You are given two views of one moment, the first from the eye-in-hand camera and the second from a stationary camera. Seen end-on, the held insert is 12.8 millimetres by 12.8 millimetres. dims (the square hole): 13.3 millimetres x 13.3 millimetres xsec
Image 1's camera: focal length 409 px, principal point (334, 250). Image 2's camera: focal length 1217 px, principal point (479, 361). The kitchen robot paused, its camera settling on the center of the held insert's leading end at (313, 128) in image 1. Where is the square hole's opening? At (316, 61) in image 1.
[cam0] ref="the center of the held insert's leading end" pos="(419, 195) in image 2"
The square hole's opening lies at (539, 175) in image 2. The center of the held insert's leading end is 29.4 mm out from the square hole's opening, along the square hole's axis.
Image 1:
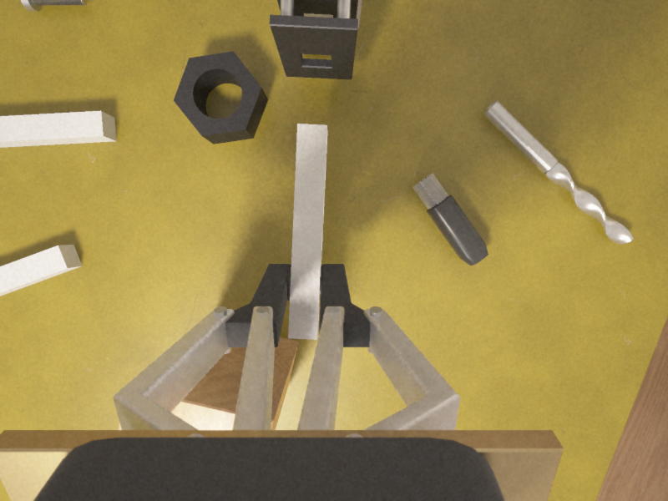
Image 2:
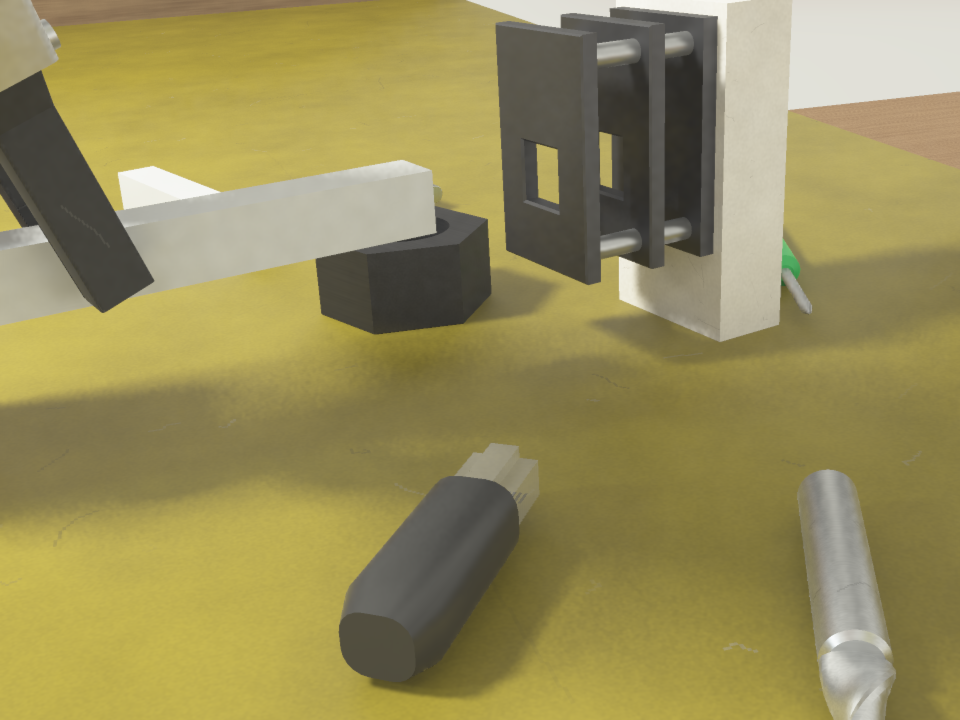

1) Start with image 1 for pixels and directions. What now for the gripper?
Move the held insert 0.8 mm further from the camera. Then guide it straight in.
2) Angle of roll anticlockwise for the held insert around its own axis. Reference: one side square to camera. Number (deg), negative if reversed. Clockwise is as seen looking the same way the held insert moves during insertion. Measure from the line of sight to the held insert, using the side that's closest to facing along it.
4
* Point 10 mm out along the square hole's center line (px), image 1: (315, 84)
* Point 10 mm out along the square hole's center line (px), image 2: (500, 183)
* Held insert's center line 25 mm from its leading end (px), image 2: (306, 218)
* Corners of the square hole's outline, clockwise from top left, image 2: (521, 140), (555, 150), (557, 212), (524, 200)
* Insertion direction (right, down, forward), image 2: [0.86, -0.23, 0.45]
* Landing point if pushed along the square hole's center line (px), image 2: (539, 172)
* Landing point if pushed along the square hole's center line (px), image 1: (316, 60)
